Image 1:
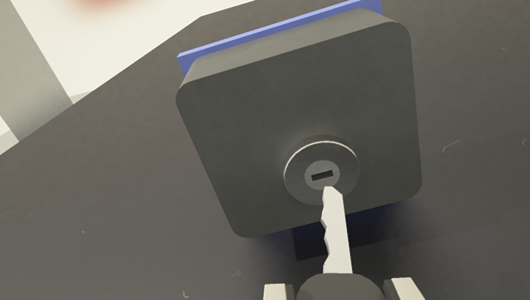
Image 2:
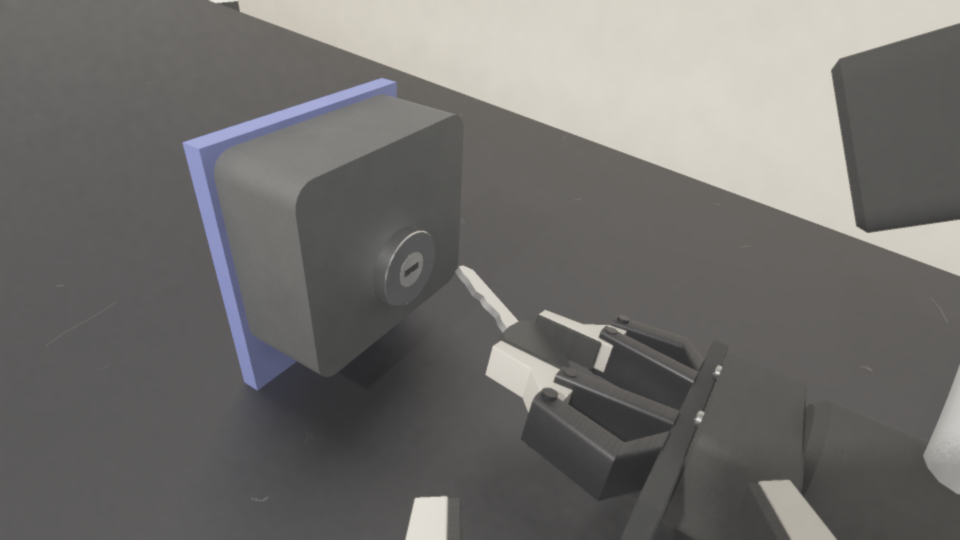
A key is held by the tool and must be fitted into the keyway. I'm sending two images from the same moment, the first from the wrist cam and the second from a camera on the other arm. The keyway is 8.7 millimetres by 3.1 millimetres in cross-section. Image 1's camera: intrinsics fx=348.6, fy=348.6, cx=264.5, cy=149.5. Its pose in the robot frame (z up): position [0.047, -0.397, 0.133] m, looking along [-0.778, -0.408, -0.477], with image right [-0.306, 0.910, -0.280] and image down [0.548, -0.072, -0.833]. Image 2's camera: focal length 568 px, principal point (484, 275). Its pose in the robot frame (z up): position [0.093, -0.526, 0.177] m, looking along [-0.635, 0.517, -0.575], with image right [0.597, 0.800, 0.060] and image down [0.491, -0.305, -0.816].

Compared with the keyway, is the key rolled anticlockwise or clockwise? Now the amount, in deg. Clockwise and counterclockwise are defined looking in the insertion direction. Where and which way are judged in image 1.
Clockwise, 15 degrees
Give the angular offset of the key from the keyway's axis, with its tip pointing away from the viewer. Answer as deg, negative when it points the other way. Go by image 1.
-24
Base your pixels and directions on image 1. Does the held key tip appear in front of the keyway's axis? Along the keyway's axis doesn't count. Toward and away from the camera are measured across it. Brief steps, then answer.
Image 1: tip at (327, 188), keyway at (322, 175)
Image 2: tip at (459, 268), keyway at (411, 269)
Let g be the gap along the axis, d the offset away from image 1's camera, and s the offset to the right in image 1
s ≈ 0.4 mm
In image 1 it looks 4.8 mm out along the axis: 0.58 g + 0.82 d = 4.8
In image 2 it looks 15.4 mm out along the axis: 0.86 g + 0.37 d + 0.36 s = 15.4
Solving: g = 21.9 mm, d = -9.6 mm
Answer: Yes
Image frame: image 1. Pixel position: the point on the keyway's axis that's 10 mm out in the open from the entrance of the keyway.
(327, 189)
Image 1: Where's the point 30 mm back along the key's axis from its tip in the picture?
(337, 280)
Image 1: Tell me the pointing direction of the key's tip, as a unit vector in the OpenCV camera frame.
[0.01, -0.82, 0.57]
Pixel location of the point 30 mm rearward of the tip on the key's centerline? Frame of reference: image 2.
(513, 330)
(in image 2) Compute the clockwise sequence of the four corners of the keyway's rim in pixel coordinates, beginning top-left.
(404, 271), (418, 261), (418, 267), (404, 277)
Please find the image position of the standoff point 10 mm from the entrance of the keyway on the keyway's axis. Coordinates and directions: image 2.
(432, 278)
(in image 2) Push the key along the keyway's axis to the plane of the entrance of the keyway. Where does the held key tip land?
(410, 248)
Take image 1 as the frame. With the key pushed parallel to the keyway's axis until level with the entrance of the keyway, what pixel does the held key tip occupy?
(316, 156)
